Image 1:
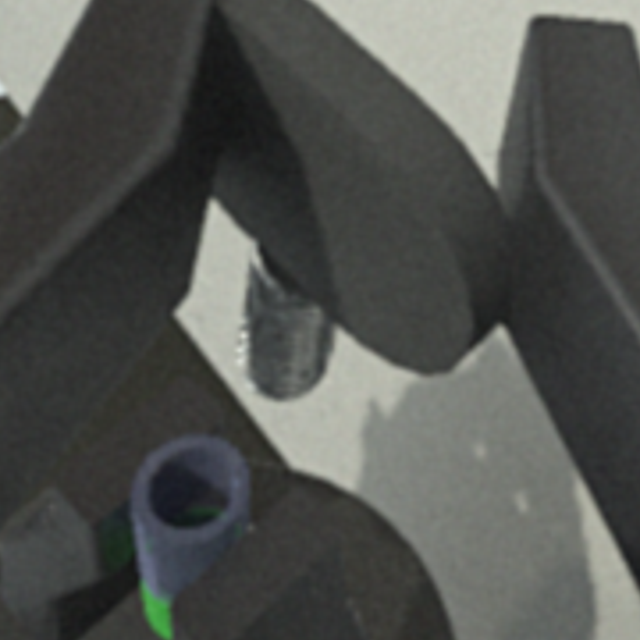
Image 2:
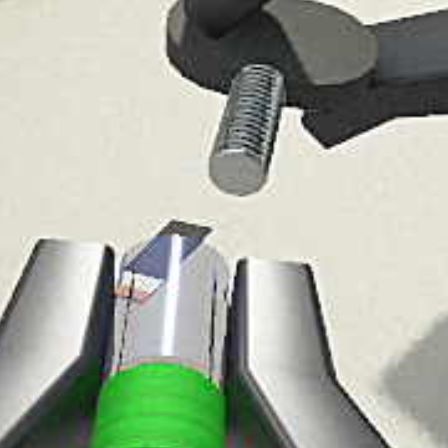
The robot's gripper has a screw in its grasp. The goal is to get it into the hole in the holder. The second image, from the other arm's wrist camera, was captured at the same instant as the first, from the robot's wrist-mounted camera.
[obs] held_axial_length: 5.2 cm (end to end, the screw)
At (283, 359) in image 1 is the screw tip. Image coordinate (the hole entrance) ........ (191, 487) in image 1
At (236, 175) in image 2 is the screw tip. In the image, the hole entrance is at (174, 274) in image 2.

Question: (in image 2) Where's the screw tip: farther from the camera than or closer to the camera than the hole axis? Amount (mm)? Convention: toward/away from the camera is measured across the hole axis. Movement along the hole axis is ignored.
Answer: Farther, 7.3 mm
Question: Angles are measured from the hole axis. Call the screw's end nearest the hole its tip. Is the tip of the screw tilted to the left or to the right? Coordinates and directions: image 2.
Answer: The tip is tilted to the left.
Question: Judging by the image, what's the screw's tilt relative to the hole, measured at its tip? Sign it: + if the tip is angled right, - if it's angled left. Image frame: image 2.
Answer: -9°
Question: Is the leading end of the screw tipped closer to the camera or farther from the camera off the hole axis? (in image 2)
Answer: Farther
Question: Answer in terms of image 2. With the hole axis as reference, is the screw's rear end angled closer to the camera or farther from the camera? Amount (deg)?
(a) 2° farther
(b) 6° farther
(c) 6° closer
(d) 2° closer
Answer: d
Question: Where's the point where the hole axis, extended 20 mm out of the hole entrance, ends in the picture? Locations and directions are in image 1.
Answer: (185, 398)
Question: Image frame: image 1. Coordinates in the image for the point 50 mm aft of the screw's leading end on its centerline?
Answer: (338, 78)
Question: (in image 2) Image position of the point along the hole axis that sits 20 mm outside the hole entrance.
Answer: (184, 173)
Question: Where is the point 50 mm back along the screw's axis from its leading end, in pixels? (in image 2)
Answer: (279, 11)
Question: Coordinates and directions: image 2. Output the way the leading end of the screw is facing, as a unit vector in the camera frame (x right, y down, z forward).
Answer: [-0.16, 0.72, -0.68]
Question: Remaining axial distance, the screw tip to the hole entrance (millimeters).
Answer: 29.1 mm
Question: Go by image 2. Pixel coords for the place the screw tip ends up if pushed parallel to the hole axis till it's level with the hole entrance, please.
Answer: (232, 315)
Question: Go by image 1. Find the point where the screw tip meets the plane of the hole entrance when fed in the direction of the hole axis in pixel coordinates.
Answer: (279, 492)
